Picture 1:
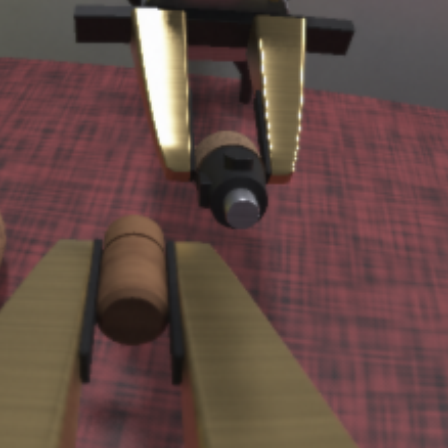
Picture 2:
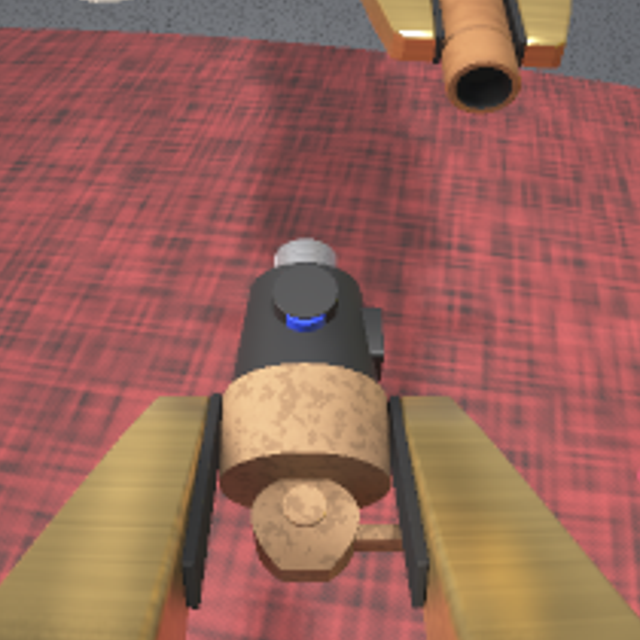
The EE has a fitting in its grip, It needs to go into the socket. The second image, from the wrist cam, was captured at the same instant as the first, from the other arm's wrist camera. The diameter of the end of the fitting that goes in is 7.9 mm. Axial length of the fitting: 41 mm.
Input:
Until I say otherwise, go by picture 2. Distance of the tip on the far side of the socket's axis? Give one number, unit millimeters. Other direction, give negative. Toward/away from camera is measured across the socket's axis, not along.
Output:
+3
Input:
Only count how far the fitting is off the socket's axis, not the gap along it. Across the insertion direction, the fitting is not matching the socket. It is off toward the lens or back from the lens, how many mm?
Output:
Back from the lens, 3 mm.
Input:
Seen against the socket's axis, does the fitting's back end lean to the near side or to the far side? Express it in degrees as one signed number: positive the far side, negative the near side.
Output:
0
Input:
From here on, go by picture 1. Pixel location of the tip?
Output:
(243, 214)
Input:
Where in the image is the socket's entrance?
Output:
(134, 240)
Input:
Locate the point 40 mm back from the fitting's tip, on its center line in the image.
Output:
(221, 151)
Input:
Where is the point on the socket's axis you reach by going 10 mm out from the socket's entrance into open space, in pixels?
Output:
(134, 215)
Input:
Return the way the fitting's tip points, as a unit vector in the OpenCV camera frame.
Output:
[0.01, 0.43, -0.90]
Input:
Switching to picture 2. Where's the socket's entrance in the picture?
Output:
(483, 88)
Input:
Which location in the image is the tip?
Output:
(305, 257)
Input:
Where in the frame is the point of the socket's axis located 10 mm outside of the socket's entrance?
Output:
(492, 138)
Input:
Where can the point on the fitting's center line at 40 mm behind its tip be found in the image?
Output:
(305, 565)
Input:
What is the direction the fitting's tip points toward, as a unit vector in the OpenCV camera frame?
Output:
[-0.04, -0.85, 0.52]
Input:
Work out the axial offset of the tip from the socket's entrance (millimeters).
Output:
25 mm
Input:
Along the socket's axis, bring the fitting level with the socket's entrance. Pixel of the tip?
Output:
(307, 118)
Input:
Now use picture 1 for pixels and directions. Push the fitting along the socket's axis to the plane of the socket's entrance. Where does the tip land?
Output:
(263, 275)
